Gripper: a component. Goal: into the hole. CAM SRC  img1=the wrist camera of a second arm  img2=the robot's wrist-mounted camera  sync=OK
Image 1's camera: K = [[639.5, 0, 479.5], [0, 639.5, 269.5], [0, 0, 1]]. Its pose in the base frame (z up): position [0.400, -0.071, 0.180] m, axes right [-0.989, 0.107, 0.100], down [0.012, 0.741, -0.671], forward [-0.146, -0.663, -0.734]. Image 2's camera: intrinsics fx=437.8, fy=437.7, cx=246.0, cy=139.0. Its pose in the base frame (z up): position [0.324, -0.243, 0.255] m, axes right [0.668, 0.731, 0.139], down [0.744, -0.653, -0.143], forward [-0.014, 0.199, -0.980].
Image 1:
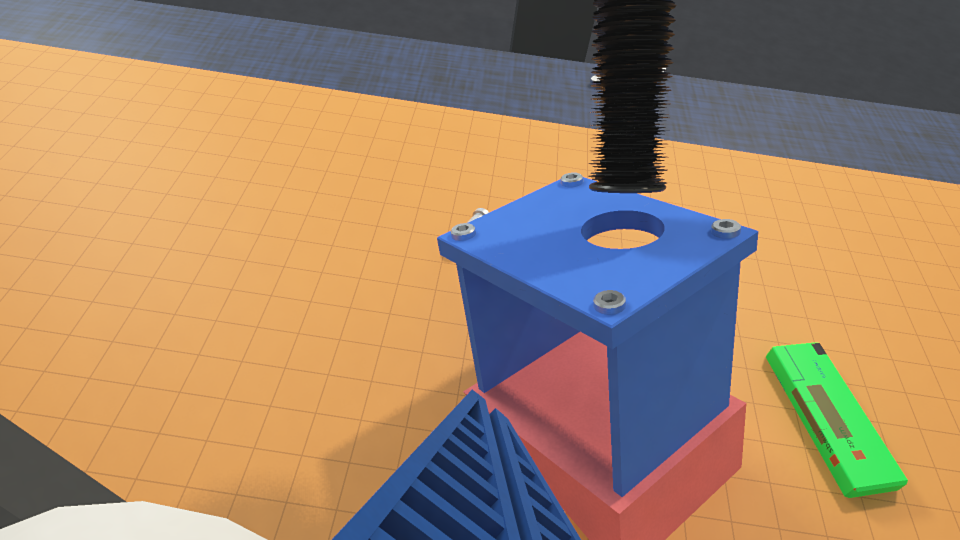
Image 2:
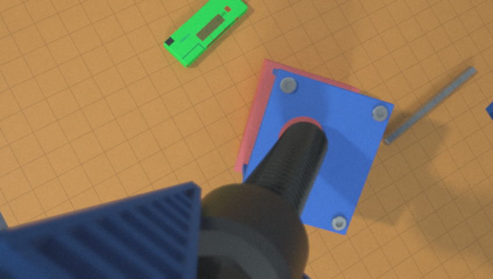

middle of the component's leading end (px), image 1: (626, 190)
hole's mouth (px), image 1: (622, 228)
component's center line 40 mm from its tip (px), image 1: (633, 23)
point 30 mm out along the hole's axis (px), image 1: (619, 117)
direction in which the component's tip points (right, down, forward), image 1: [0.01, 0.98, 0.21]
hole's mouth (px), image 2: (302, 140)
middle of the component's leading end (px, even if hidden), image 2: (304, 143)
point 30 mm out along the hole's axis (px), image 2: (314, 157)
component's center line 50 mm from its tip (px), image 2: (277, 190)
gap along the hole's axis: 1.09 cm
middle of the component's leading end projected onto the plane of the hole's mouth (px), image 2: (300, 137)
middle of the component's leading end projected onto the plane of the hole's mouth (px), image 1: (627, 228)
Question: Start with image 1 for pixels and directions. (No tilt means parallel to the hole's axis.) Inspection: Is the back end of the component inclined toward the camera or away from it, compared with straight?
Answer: The back end is inclined 19° away from the camera.
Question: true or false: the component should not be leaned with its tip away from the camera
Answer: false
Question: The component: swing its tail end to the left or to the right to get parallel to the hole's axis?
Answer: left
